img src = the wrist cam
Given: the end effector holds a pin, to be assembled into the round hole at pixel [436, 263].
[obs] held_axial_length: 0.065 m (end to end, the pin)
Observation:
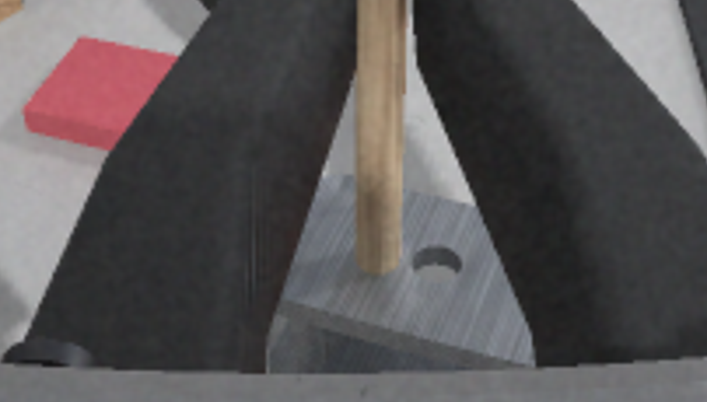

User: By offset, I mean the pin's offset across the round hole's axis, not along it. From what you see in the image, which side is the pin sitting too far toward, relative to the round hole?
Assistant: The left
